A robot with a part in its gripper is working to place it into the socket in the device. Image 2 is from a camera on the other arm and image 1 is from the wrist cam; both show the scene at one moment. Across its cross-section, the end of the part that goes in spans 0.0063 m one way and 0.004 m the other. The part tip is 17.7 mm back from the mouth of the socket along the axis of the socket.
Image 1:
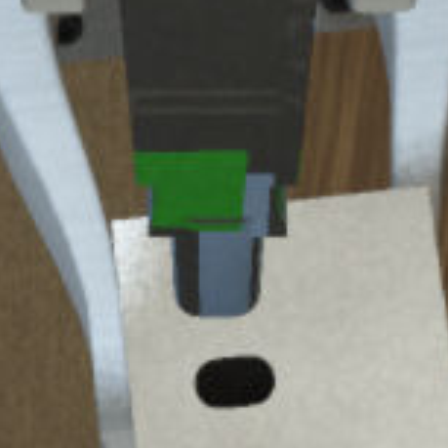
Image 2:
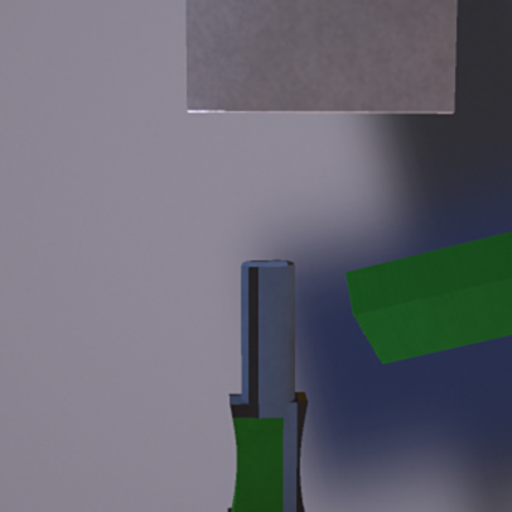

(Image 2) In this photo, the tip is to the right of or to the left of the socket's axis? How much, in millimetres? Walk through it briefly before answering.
Tip at (268, 263), socket at (280, 108)
Gap along the axis ≈ 17.7 mm
Pushed straight in, it lands at (268, 108)
Its miss has a component of 12.2 px left
Scale that way ≈ 8.8 px/mm
Offset = 12.2 / 8.8 = 1.4 mm
Final answer: Left, 1.4 mm
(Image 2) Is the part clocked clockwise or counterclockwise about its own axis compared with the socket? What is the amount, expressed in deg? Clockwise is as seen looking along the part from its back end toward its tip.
Clockwise, 7°
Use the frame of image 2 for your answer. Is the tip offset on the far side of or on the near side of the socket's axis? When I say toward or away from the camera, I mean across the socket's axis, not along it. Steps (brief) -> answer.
Image 2: tip at (268, 263), socket at (280, 108)
Image 1: tip at (216, 292), socket at (234, 382)
Let g be the gap along the axis, d the offset away from image 2's camera, and s the offset to the right in image 2
s ≈ -1.4 mm
In image 2 it looks 17.8 mm out along the axis: 1.0 g - 0.03 d = 17.8
In image 1 it looks 6.5 mm out along the axis: 0.29 g - 0.95 d + 0.09 s = 6.5
Solving: g = 17.8 mm, d = -1.6 mm
Final answer: Near side
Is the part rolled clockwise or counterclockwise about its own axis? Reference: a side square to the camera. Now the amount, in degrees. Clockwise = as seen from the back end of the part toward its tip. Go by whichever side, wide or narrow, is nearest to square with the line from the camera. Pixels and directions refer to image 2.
Clockwise, 4°
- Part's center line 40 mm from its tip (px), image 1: (218, 48)
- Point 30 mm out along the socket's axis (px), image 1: (239, 251)
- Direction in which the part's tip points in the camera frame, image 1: [0.05, 0.21, 0.98]
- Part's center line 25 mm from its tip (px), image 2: (268, 471)
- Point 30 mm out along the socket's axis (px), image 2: (279, 362)
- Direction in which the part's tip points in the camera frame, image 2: [0.00, -0.99, -0.12]
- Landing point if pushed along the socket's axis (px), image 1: (216, 364)
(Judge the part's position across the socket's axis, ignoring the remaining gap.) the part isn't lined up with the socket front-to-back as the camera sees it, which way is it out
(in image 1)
back, away from the camera
